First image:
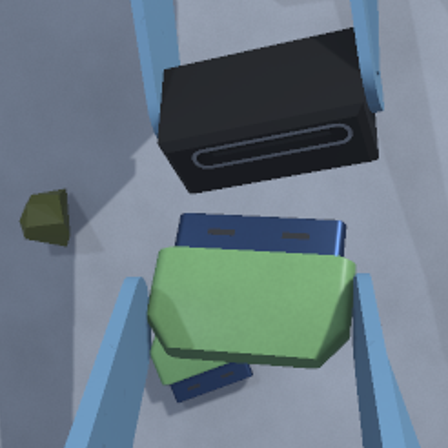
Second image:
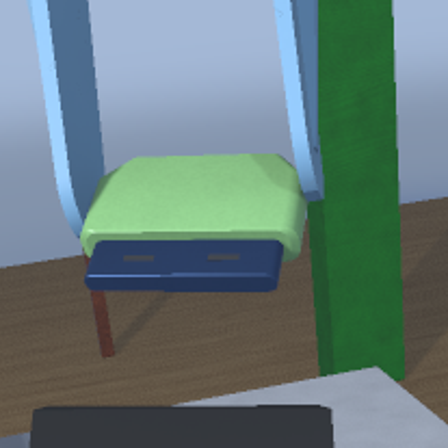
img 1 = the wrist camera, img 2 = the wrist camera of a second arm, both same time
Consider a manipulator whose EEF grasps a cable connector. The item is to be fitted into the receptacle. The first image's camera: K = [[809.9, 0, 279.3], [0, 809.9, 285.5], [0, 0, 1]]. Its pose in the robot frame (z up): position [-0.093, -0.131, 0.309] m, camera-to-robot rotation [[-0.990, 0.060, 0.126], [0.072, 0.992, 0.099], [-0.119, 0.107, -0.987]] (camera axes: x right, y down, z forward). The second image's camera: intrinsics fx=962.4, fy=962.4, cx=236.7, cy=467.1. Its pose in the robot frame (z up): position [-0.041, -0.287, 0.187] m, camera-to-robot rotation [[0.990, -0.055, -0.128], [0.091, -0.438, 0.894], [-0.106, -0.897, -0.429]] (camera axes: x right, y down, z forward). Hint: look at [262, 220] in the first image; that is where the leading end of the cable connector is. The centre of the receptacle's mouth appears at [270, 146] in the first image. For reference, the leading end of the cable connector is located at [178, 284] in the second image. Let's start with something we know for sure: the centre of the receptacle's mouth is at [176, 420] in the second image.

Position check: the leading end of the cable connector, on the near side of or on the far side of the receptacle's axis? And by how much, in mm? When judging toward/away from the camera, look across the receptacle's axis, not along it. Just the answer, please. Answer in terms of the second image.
Near side, 5.6 mm
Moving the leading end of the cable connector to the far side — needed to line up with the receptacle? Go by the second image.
Yes
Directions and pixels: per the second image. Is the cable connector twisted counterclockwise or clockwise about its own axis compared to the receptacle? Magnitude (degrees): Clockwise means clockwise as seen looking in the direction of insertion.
Clockwise, 9°
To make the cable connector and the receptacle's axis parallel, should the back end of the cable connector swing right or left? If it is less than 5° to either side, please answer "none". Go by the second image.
Left
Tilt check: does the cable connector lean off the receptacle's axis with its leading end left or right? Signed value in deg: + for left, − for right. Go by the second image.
9
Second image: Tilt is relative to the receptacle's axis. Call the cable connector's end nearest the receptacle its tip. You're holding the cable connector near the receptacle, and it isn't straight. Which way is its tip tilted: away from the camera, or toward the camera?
toward
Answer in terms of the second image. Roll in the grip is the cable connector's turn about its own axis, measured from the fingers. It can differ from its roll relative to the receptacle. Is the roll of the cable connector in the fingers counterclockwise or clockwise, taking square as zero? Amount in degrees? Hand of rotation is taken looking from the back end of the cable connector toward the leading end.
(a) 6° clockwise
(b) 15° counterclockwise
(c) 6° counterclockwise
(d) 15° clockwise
c
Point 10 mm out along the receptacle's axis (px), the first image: [270, 182]
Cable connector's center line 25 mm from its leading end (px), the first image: [245, 336]
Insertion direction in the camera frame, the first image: [-0.01, -0.87, 0.50]
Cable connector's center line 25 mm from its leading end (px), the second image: [203, 184]
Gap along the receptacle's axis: 23.6 mm
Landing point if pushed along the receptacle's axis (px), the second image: [175, 401]
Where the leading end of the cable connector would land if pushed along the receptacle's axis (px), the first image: [263, 130]
